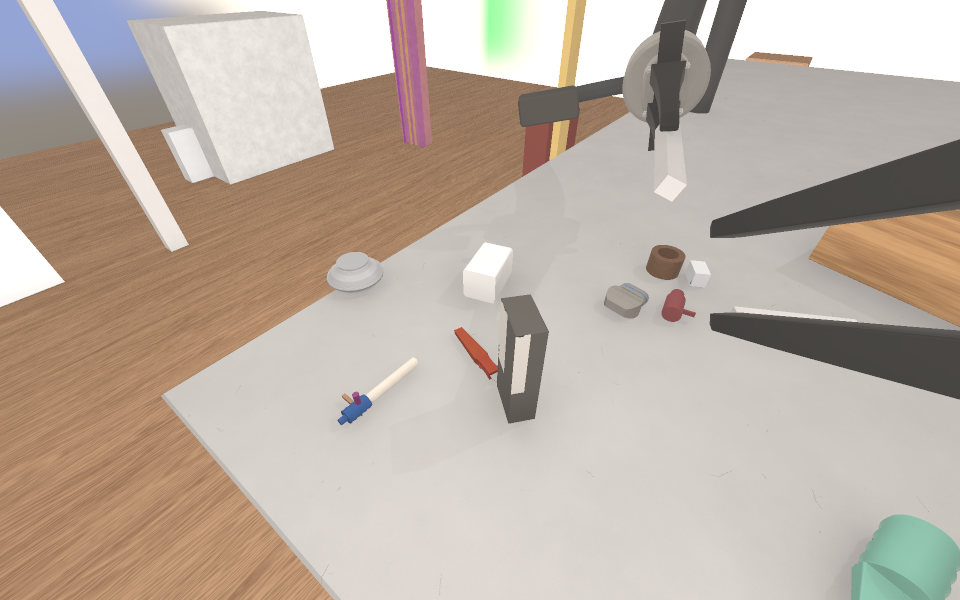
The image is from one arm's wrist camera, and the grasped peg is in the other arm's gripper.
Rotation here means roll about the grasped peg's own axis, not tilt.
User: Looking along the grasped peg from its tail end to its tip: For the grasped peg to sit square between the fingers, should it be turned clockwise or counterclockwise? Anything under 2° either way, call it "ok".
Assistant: clockwise
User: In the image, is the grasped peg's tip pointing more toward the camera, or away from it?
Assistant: toward
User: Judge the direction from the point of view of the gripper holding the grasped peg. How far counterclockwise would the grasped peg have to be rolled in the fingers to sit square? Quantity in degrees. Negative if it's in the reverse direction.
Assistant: -31
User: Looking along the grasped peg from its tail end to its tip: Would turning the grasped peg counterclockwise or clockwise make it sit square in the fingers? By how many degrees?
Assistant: clockwise, 31°
